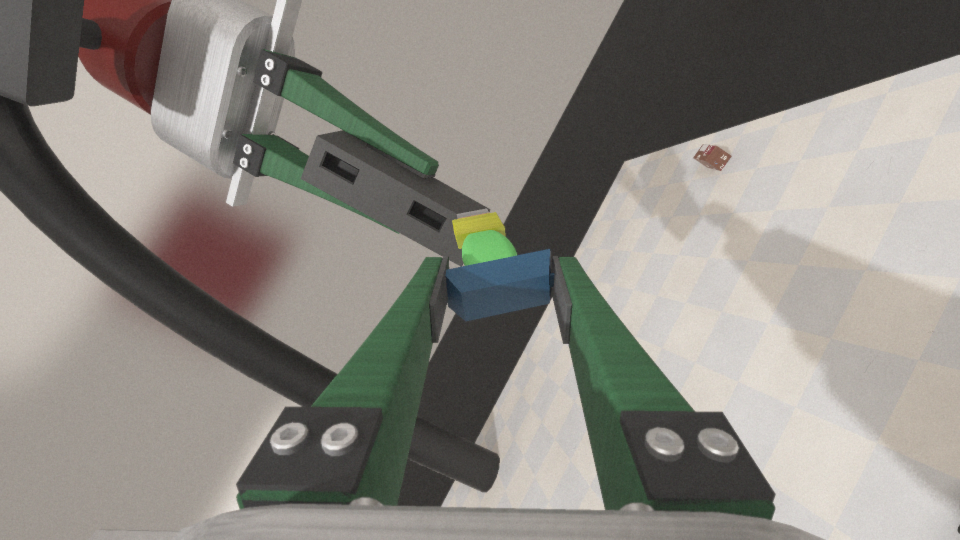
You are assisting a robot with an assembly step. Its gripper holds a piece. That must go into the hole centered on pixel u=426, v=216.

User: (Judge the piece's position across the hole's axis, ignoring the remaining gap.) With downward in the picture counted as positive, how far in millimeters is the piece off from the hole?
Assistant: -2 mm

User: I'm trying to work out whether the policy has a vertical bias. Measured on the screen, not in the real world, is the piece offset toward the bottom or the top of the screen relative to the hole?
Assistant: Top

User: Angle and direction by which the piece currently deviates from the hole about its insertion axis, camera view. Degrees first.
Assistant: 36° counterclockwise

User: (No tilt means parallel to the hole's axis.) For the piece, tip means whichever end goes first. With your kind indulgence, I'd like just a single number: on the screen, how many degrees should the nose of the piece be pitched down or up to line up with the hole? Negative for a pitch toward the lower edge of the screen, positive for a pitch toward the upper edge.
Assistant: -9°

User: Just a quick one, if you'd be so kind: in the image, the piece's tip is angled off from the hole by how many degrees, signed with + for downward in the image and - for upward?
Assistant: -9°

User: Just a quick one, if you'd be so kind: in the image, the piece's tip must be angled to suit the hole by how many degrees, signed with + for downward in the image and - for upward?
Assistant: +9°

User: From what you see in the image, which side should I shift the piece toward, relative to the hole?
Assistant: The left

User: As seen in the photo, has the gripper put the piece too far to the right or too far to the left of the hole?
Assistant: It has put it too far to the right.

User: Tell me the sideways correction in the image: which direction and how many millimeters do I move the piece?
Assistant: Left, 23 mm

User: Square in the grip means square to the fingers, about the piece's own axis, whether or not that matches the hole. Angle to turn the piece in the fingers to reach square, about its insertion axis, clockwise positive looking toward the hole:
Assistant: +6°

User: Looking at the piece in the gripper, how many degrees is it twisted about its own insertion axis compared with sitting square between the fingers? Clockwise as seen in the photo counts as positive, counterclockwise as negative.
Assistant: -6°

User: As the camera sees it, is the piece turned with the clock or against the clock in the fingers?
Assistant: against

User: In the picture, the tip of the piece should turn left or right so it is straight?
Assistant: right

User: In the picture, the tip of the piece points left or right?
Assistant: left

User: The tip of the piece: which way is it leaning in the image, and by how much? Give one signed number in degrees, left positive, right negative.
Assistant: 17°
